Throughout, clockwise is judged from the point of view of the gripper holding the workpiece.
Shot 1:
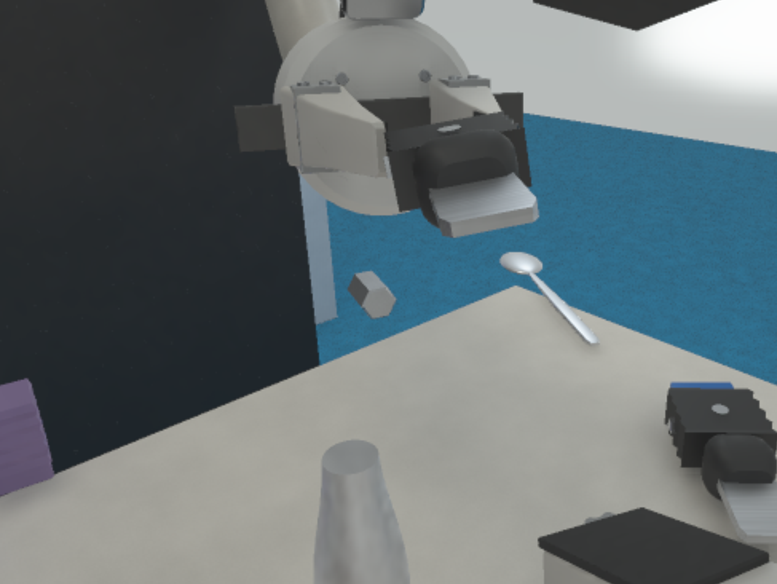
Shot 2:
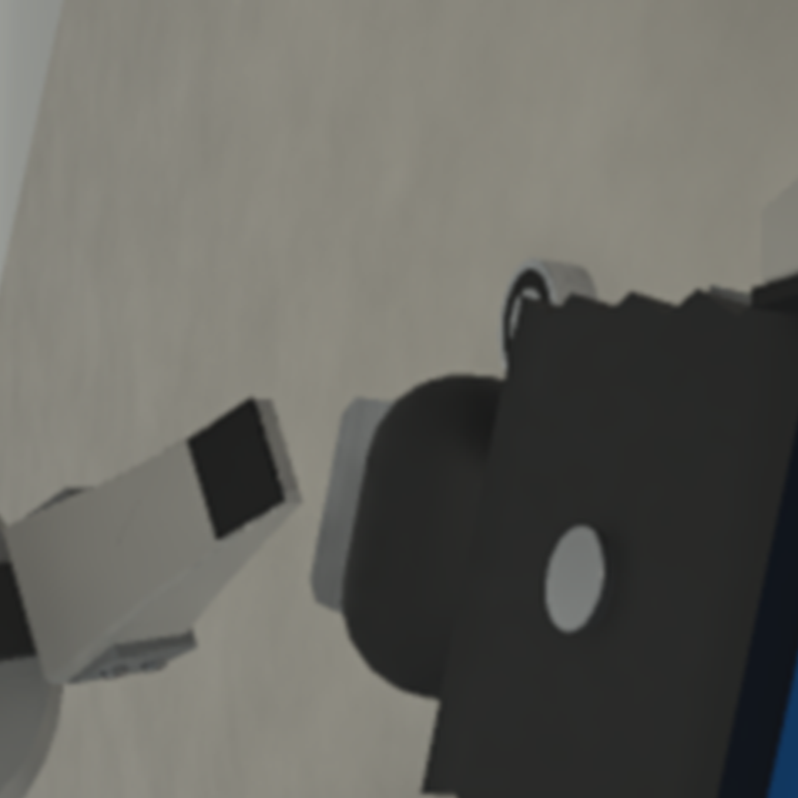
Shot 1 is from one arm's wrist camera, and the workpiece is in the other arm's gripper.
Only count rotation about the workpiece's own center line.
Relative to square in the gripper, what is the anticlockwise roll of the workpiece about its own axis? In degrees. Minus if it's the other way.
-8.3
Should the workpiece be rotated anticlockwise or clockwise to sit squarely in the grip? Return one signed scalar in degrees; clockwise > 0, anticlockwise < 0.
-8.3
